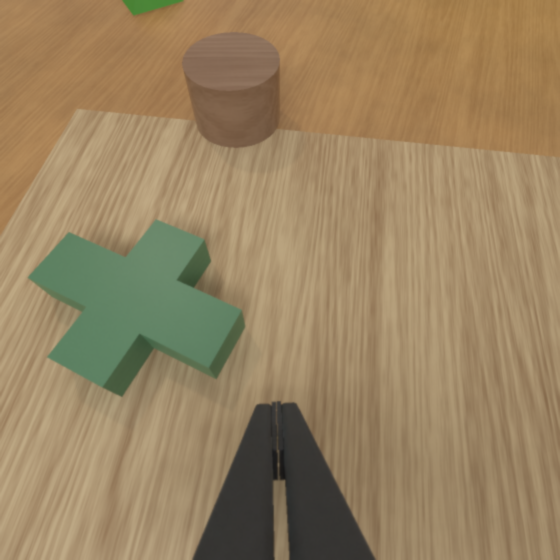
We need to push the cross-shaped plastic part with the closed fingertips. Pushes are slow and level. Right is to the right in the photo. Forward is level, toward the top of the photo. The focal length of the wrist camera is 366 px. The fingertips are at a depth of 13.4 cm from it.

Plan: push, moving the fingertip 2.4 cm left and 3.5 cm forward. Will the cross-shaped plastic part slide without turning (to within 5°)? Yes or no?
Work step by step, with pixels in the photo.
The push goes from (276, 414) to (219, 324).
In the photo, it goes mostly up.
The center of mass is at (139, 302).
The push's line passes right of the center of mass.
Pushing up, right of the center of mass, turns it counterclockwise.
Answer: No
